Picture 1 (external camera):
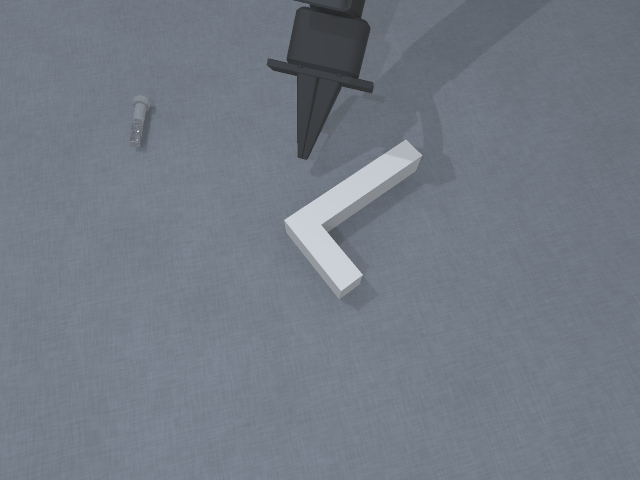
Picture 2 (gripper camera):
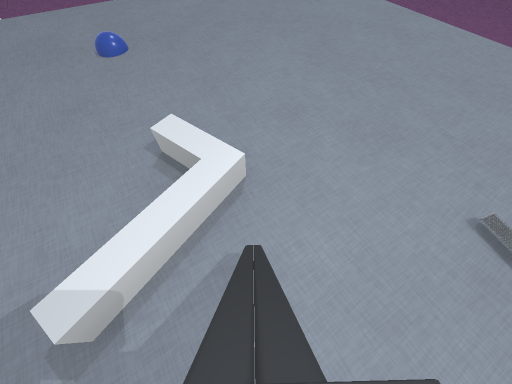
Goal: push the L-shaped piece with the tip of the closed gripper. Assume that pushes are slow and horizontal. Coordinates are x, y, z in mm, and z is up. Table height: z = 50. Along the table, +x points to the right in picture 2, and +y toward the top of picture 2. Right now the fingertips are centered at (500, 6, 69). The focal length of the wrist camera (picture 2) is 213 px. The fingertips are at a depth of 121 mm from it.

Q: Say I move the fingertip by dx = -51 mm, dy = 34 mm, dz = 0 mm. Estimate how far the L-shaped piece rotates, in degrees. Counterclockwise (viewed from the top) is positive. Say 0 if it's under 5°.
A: 0

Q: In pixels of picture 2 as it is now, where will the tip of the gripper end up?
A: (176, 196)

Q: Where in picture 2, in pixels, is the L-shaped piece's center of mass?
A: (175, 198)

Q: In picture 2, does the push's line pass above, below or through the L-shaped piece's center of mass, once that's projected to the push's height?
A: Through it
